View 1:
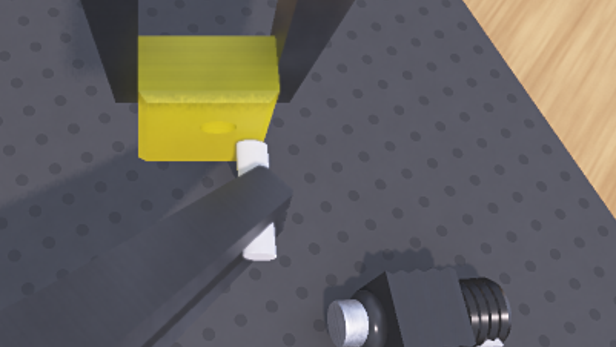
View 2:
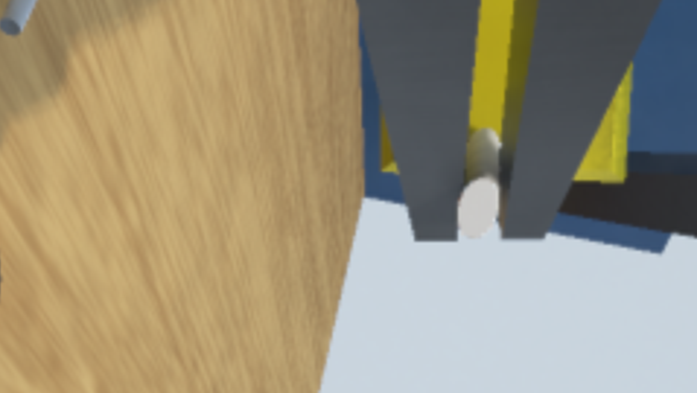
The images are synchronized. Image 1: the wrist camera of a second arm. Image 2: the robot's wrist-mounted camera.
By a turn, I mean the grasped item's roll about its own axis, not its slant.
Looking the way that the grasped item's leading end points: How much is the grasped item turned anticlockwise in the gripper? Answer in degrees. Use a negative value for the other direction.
-14
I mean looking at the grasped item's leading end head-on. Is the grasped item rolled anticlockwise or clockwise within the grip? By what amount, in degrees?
14 degrees anticlockwise
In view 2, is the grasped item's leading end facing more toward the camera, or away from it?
away
